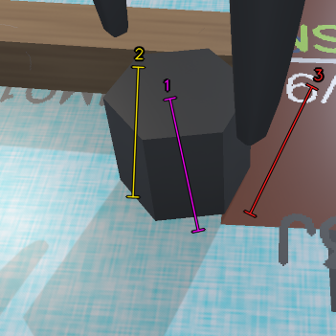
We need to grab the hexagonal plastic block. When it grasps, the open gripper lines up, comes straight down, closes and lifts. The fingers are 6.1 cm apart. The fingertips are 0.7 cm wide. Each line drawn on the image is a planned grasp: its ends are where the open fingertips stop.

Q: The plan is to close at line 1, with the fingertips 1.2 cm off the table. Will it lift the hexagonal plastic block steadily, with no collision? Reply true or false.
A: true
